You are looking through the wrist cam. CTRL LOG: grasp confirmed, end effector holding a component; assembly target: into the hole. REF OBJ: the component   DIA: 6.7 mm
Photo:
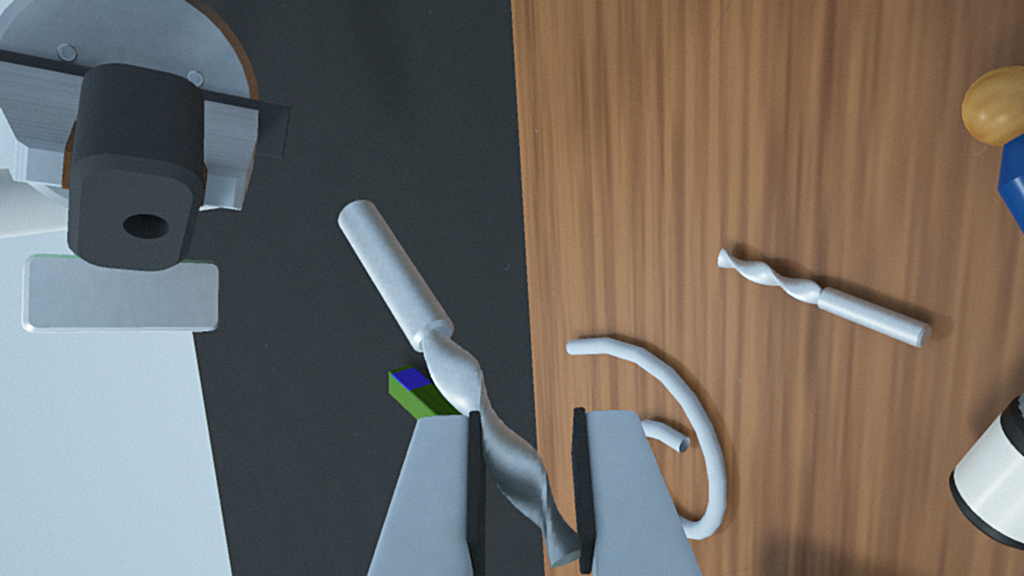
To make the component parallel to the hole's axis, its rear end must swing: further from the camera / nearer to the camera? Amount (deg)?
further, 13°

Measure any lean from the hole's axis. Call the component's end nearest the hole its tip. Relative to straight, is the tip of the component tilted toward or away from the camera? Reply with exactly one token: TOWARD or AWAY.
AWAY

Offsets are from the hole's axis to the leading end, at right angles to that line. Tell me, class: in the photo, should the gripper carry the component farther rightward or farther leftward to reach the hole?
It should carry it farther leftward.

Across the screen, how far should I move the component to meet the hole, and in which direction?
33 mm to the left

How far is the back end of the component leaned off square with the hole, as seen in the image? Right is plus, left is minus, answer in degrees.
16°

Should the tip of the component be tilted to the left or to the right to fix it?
The tip should be tilted to the right.

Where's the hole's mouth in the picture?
(146, 226)

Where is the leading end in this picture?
(356, 213)

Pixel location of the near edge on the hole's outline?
(143, 213)

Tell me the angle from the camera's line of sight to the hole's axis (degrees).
54°

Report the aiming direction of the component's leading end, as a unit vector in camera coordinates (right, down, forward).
[-0.50, -0.66, 0.56]

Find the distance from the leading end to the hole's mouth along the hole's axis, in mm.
4 mm

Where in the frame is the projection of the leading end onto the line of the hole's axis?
(145, 244)

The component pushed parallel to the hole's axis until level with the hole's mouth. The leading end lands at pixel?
(354, 196)
